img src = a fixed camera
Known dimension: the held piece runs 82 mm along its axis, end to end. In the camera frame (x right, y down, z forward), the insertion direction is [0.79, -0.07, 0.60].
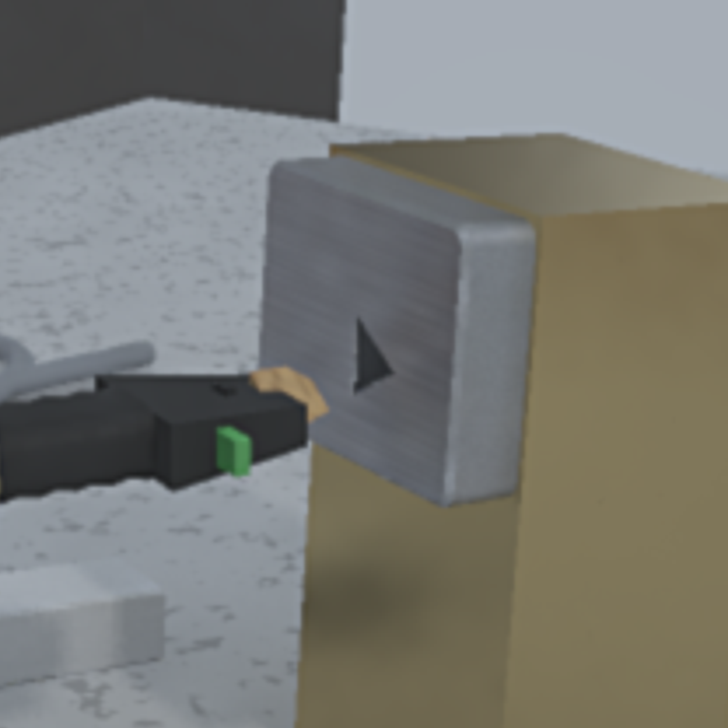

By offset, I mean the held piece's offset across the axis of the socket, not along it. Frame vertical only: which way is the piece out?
Toward the bottom
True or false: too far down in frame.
True
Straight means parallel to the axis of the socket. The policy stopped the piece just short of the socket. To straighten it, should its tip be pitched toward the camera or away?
Its tip should be pitched away from the camera.
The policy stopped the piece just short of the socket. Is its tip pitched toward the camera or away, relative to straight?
Its tip is pitched toward the camera.
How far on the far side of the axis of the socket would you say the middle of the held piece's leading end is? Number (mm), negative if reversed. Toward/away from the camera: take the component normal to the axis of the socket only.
+0.6
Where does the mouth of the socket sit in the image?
(367, 361)
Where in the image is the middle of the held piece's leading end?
(317, 404)
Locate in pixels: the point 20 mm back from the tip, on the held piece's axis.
(181, 424)
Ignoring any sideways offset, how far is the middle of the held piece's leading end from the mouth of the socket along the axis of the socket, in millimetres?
8.3 mm
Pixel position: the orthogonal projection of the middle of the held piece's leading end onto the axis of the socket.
(315, 367)
